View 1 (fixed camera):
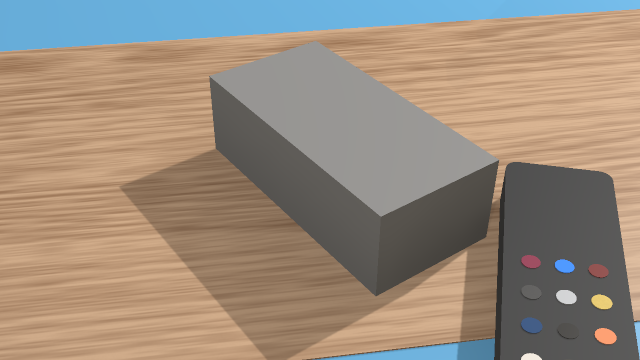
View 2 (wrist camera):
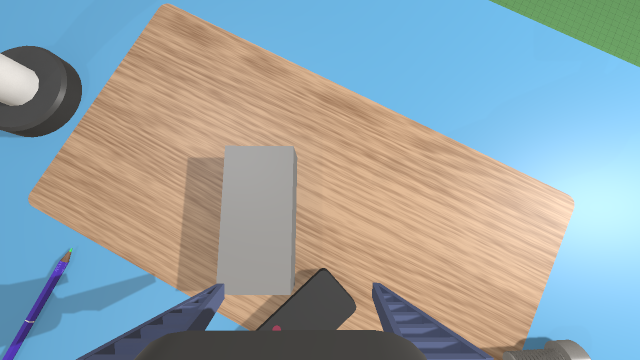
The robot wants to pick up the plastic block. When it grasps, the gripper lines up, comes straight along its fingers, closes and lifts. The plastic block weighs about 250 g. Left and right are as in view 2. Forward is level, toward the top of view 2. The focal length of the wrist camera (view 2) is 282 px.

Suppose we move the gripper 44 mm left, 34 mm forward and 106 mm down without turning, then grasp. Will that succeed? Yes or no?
Yes

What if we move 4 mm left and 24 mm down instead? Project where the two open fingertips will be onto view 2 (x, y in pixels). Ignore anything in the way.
[232, 280] and [356, 280]

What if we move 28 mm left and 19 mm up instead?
[135, 301] and [308, 300]

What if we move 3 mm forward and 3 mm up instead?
[222, 284] and [373, 283]

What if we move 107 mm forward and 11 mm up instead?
[229, 60] and [369, 60]
